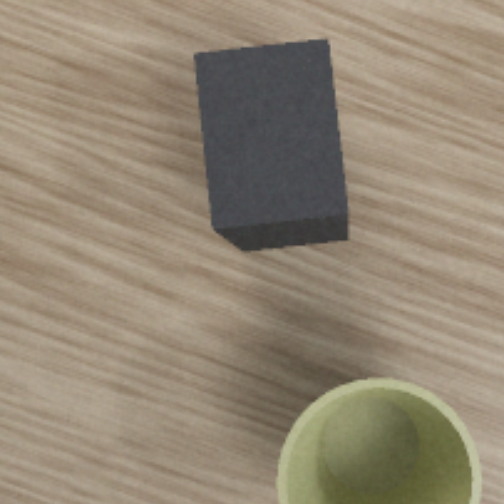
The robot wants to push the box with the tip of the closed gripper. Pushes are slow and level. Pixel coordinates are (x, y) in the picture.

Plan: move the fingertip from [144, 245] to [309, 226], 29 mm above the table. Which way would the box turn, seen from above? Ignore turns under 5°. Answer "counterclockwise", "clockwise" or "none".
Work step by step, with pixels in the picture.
In the picture, it goes mostly right.
The center of mass is at [280, 158]. Projected to the push's height, it's at [283, 165].
The push's line passes below the center of mass.
Pushing right, below the center of mass, turns it counterclockwise.
Answer: counterclockwise
